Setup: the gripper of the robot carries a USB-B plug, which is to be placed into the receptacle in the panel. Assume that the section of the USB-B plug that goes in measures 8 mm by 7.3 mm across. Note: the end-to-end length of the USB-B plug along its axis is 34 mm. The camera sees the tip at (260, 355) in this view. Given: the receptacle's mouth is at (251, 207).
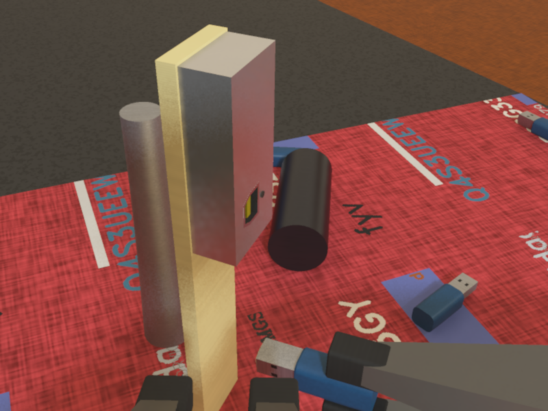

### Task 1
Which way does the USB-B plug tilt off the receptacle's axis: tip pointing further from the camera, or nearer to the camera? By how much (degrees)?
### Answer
Further, 2°

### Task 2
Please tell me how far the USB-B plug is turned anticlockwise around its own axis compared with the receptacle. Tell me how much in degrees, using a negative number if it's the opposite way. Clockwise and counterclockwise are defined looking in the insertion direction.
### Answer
0

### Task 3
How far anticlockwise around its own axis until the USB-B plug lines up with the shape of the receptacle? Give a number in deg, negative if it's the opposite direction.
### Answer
0

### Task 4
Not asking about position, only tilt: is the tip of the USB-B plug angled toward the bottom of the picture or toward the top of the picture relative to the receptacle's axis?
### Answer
Down

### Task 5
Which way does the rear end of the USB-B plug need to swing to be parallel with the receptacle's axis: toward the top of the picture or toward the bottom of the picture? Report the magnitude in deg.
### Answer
Down, 3°

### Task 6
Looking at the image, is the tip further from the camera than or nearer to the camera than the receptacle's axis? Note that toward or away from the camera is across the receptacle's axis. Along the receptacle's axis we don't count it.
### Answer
Further

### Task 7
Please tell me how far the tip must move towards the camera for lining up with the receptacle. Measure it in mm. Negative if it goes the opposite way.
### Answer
22.2

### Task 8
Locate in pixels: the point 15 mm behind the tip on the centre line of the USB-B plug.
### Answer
(309, 371)

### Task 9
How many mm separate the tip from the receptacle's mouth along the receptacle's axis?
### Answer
8.7 mm

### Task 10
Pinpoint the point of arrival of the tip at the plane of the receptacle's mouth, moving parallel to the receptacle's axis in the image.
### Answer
(234, 346)

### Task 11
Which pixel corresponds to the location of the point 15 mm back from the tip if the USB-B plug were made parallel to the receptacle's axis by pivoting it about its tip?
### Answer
(309, 373)

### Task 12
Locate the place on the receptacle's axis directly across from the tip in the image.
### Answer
(281, 215)
